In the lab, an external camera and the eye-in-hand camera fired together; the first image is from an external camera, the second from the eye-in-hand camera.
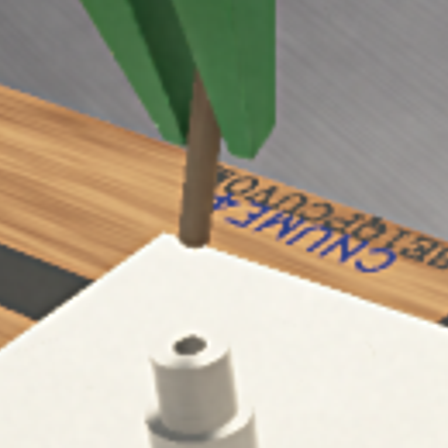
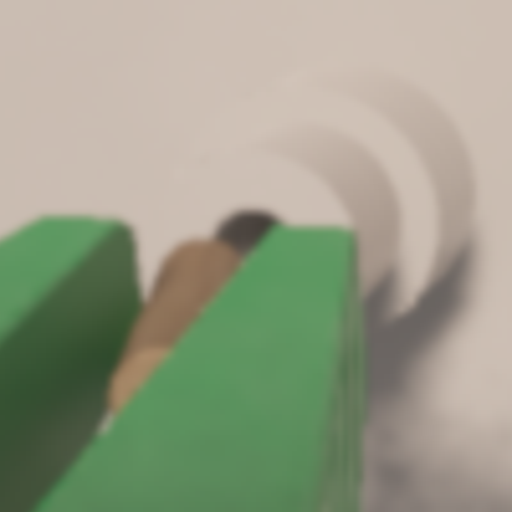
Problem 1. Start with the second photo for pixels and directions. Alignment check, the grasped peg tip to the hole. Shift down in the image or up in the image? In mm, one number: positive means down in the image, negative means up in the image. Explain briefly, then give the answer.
Tip at (203, 280), hole at (254, 252)
Gap along the axis ≈ 15.6 mm
Pushed straight in, it lands at (290, 222)
Its miss has a component of 29.7 px up in the image
Scale that way ≈ 19.0 px/mm
Offset = 29.7 / 19.0 = 1.6 mm
Answer: 1.6
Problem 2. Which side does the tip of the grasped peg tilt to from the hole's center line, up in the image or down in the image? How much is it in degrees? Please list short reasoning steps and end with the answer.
Tip at (203, 280)
10 mm back along its center line: (191, 319)
If it were straight, that would be at (136, 324)
The difference has a component of 3.8 px up in the image
At about 22.79 px/mm, that's 3.8 / 22.79 = 0.2 mm
Its tail end leans asin(0.2 / 10) = 1° that way, so its tip points down in the image
Answer: 1 degree down
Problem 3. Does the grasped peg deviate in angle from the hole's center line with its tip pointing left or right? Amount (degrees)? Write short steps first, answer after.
Tip at (203, 280)
10 mm back along its center line: (191, 319)
If it were straight, that would be at (136, 324)
The difference has a component of 53.9 px right
At about 23.4 px/mm, that's 53.9 / 23.4 = 2.3 mm
Its tail end leans asin(2.3 / 10) = 13° that way, so its tip points left
Answer: 13 degrees left
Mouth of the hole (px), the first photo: (189, 345)
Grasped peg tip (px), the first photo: (193, 240)
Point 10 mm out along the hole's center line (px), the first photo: (179, 281)
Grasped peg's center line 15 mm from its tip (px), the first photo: (204, 143)
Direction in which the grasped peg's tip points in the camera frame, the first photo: [-0.15, 0.77, 0.61]
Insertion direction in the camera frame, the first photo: [0.07, 0.83, 0.56]
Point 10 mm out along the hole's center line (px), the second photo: (198, 289)
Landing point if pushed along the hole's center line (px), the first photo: (208, 341)
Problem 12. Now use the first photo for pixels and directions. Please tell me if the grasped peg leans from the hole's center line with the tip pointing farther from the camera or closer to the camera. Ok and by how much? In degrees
7 degrees farther
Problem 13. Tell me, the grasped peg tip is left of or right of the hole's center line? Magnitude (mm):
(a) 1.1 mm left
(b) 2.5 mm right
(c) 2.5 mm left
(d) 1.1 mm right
b
